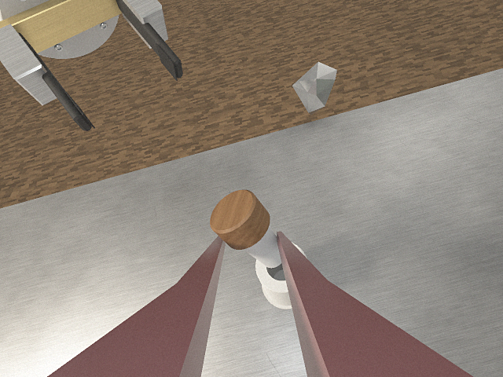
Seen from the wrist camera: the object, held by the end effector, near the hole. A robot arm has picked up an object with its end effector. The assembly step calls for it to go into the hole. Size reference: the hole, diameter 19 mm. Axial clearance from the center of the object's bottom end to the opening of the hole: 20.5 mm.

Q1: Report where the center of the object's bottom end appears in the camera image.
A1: (274, 256)
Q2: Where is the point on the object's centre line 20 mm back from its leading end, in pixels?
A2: (255, 236)
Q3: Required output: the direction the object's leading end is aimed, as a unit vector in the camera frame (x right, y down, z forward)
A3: [0.51, 0.65, 0.57]
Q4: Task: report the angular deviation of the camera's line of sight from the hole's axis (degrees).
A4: 17
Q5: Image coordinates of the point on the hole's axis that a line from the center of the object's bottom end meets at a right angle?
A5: (278, 253)
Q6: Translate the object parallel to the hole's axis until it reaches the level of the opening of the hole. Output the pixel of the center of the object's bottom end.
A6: (277, 267)
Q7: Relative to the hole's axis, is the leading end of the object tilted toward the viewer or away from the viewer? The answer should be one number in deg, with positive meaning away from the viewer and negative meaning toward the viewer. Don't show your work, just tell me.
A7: -19
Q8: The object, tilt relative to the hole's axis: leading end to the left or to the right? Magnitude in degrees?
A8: 18° right
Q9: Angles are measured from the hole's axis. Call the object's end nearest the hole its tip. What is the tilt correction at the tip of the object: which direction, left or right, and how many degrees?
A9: Left, 18°
